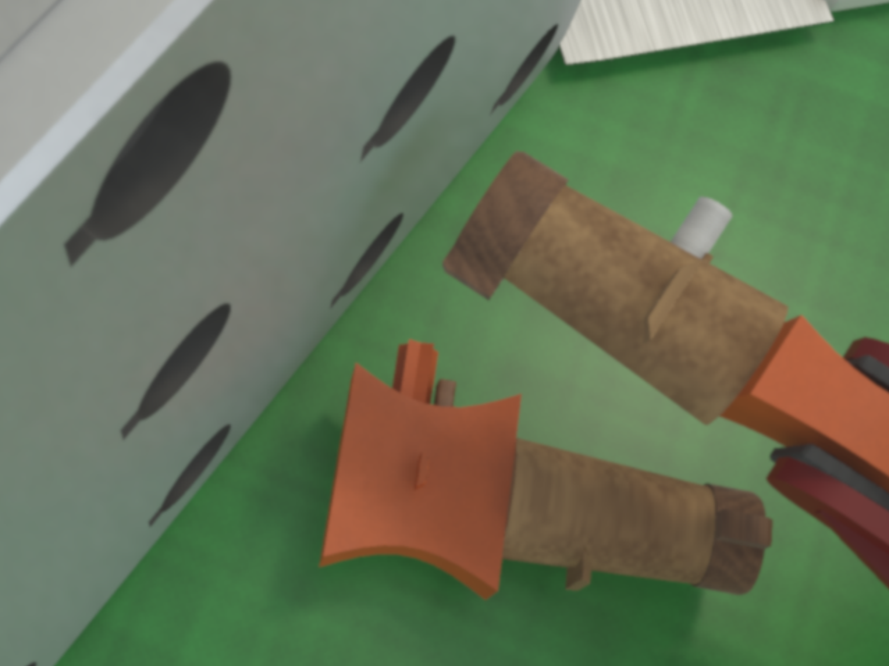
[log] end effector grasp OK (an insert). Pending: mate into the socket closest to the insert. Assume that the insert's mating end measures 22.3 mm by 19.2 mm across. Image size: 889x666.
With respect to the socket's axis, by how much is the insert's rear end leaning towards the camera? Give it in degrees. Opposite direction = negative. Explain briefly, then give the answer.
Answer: Tip at (485, 200)
50 mm back along its center line: (769, 380)
If it were straight, that would be at (760, 395)
The difference has a component of 1.6 px further from the camera
At about 0.85 px/mm, that's 1.6 / 0.85 = 1.9 mm
Its rear end leans asin(1.9 / 50) = 2° that way, so its tip points nearer to the camera
So: -2

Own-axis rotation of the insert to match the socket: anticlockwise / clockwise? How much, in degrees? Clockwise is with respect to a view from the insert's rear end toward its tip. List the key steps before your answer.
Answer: Across its tip, its midline runs from (447, 255) to (521, 145)
Matched to the socket, that would run from (449, 251) to (519, 150)
So it's rolled about 13° anticlockwise
So: 13° clockwise

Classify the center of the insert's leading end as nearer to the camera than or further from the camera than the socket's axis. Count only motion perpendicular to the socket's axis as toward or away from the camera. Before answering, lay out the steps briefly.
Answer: Tip at (485, 200), socket at (414, 92)
Gap along the axis ≈ 16.3 mm
Pushed straight in, it lands at (401, 140)
Its miss has a component of 17.0 px further from the camera
Scale that way ≈ 1.16 px/mm
Offset = 17.0 / 1.16 = 14.7 mm
So: further

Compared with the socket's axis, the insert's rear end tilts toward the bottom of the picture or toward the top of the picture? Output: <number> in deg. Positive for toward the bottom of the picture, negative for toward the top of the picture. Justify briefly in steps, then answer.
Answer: Tip at (485, 200)
50 mm back along its center line: (769, 380)
If it were straight, that would be at (760, 395)
The difference has a component of 17.4 px toward the top of the picture
At about 6.75 px/mm, that's 17.4 / 6.75 = 2.6 mm
Its rear end leans asin(2.6 / 50) = 3° that way, so its tip points toward the bottom of the picture
So: -3

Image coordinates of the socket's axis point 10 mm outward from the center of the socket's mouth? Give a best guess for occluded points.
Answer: (469, 130)

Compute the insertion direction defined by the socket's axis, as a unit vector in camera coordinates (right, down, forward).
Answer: [-0.78, -0.58, 0.23]

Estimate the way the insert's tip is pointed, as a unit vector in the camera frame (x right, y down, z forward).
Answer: [-0.82, -0.54, 0.20]
